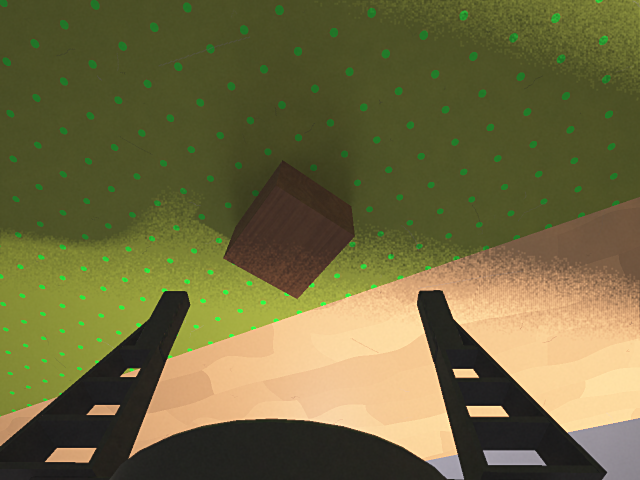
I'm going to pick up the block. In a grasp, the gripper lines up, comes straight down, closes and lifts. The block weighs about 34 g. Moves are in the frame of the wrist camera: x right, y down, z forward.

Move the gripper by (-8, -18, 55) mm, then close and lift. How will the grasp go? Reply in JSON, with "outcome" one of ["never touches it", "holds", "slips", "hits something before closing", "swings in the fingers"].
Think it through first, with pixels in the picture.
Open fingertips: (209, 248) and (376, 247)
Their height above the table: 7 mm
Way in: clear.
The fingers overlap it by 22 mm from their tips.
They meet a corner or a slope.
That's too steep for friction to hold.
Answer: {"outcome": "slips"}
